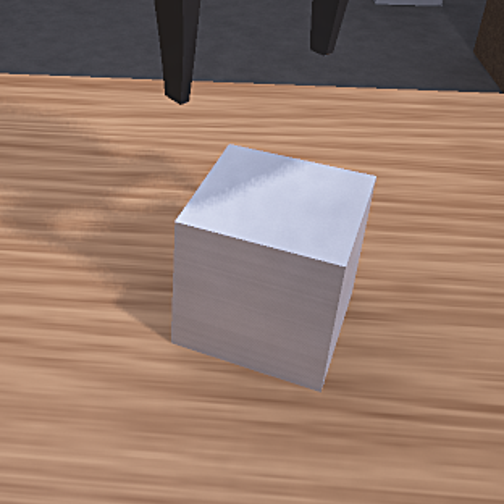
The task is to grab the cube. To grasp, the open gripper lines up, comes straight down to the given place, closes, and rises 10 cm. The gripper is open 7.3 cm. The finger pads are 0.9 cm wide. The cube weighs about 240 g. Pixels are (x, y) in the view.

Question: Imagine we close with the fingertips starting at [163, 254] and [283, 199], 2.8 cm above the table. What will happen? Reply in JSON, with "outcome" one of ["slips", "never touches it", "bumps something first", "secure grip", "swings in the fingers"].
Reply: {"outcome": "slips"}
